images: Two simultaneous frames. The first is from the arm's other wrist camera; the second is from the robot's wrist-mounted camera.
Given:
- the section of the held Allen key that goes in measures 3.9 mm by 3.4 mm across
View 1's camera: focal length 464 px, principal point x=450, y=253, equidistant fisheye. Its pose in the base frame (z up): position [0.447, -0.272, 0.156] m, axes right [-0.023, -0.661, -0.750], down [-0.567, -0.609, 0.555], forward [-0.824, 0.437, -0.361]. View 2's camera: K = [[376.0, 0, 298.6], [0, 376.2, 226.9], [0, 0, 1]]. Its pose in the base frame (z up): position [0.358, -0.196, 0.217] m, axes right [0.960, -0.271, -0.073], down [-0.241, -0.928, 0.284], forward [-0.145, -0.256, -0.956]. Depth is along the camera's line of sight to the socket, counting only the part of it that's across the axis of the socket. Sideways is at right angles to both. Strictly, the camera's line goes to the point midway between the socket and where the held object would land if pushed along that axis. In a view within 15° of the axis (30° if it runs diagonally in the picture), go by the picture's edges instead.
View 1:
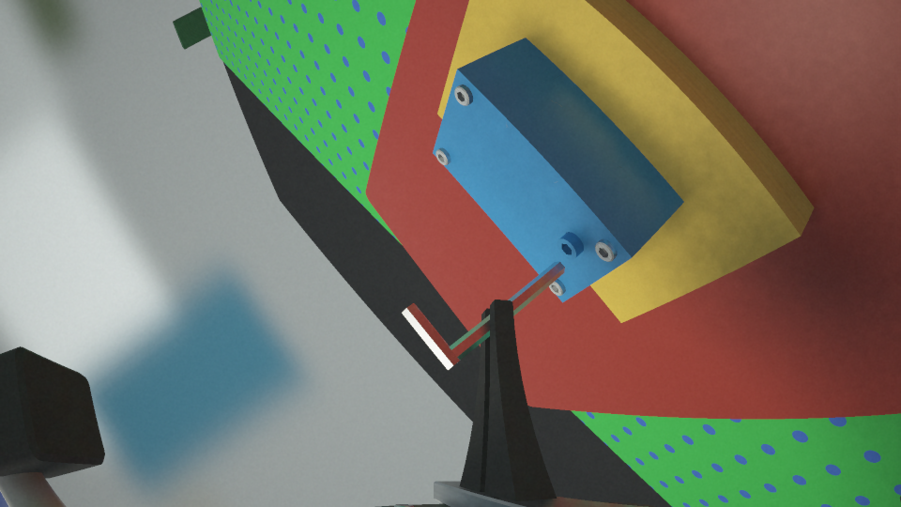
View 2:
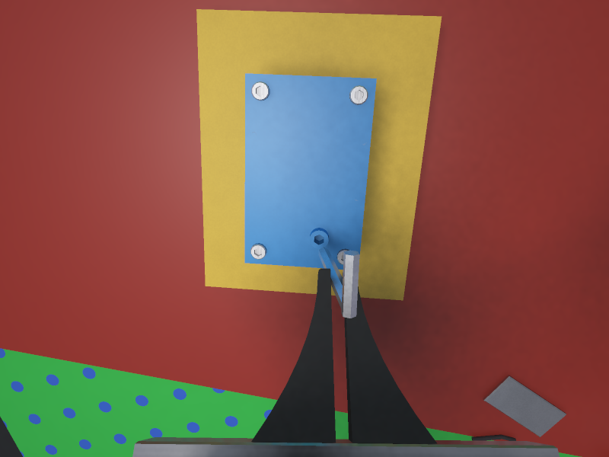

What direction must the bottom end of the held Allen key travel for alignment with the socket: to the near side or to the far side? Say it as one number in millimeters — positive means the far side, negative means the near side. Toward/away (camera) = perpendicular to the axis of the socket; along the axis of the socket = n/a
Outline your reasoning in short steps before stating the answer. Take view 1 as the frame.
View 1: tip at x=560, y=266, socket at x=566, y=249
View 2: tip at x=323, y=252, socket at x=319, y=239
Let g be the gap along the axis, d the offset away from view 1's camera, and s the offset downward in view 1
s ≈ 2.4 mm
In view 1 it looks 4.3 mm out along the axis: 0.84 g + 0.54 d - 0.01 s = 4.3
In view 2 it looks 1.8 mm across the axis (right is positive): -1.0 d + 0.02 s = 1.8
Solving: g = 6.3 mm, d = -1.8 mm
Final answer: 1.8
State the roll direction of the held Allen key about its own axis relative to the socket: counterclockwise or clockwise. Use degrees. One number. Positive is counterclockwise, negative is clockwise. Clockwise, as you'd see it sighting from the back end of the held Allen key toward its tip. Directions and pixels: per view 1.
2
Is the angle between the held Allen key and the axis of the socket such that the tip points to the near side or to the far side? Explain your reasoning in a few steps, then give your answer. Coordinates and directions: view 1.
If it were straight, the held Allen key would be seen about 59° from end-on
It's seen about 50° from end-on
Its back end leans 59 - 50 = 9° to the near side, so its tip points to the far side
Final answer: far side
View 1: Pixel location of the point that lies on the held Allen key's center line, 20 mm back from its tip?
x=511, y=307
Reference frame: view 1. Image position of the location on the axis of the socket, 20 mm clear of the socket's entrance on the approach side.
x=516, y=292
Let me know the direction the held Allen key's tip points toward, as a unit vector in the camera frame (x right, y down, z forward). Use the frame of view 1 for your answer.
[0.72, -0.48, 0.51]
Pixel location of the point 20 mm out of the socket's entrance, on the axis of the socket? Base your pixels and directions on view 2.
x=317, y=259
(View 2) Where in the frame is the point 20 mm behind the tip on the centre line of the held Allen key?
x=333, y=274
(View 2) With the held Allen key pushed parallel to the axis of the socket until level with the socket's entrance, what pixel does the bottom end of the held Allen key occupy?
x=323, y=246
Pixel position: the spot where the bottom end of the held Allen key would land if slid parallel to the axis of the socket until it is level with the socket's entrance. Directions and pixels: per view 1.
x=574, y=253
